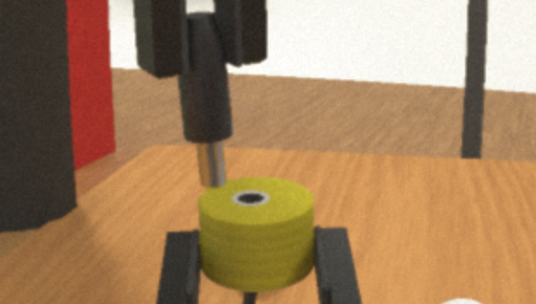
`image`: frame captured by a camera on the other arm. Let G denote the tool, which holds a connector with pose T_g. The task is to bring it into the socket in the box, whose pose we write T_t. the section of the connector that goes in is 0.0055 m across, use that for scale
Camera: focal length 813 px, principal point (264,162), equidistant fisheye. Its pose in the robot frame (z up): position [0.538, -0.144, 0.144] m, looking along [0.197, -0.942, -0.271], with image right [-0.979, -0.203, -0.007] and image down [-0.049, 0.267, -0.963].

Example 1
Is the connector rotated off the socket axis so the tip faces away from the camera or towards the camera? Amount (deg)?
1° away
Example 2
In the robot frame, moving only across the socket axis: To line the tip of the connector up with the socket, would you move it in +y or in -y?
-y
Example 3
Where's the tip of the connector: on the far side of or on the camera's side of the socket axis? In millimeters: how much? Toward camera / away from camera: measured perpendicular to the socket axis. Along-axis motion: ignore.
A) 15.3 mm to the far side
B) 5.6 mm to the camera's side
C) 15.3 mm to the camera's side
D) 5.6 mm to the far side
B
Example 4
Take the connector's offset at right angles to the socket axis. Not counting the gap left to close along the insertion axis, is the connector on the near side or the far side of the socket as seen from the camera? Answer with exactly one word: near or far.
near
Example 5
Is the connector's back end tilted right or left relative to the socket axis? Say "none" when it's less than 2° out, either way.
left
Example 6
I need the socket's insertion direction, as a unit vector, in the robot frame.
[0.01, -0.09, -1.00]
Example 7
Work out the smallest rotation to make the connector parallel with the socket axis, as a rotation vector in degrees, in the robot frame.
[2, -3, 0]
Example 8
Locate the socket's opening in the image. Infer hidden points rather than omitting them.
(250,198)
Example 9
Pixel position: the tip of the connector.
(214,185)
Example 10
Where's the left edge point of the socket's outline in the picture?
(237,198)
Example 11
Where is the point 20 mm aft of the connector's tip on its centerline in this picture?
(204,91)
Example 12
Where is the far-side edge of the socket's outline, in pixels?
(250,193)
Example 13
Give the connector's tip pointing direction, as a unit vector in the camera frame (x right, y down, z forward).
[0.07, 0.93, 0.37]
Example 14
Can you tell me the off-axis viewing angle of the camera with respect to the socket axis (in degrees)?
67
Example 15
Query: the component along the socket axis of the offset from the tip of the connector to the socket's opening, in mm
5.5
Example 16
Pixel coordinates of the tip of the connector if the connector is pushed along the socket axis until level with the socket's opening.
(215,210)
